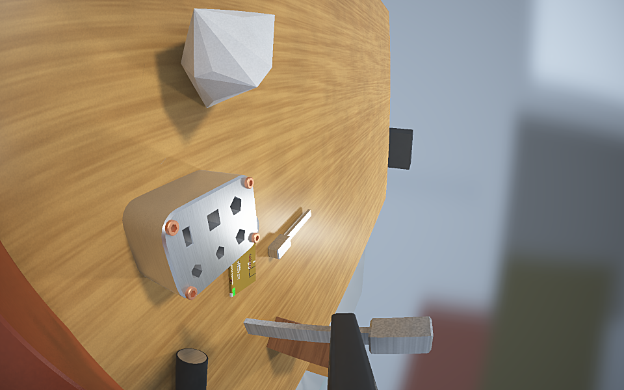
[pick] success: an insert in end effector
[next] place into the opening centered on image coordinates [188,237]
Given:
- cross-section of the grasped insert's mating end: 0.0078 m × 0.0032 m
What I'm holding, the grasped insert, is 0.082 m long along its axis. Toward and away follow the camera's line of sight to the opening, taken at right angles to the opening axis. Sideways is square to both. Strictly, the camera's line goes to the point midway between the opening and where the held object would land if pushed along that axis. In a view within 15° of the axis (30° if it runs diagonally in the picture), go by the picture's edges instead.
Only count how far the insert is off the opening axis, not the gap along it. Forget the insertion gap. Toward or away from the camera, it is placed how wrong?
Too far away from the camera

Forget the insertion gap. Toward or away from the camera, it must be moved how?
Toward the camera

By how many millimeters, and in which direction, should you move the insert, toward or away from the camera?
33.1 mm toward the camera

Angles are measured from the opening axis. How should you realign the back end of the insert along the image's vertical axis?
Tilt it down

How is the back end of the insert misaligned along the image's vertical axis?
Tilted up

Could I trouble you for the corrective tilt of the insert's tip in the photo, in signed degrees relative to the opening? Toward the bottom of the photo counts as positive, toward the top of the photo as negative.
-12°

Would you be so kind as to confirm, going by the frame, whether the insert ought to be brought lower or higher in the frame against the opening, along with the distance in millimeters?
Higher, 28.0 mm

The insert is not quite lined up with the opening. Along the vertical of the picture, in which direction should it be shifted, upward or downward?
Upward

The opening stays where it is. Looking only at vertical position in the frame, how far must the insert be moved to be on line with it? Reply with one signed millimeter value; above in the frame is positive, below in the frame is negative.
+28.0 mm
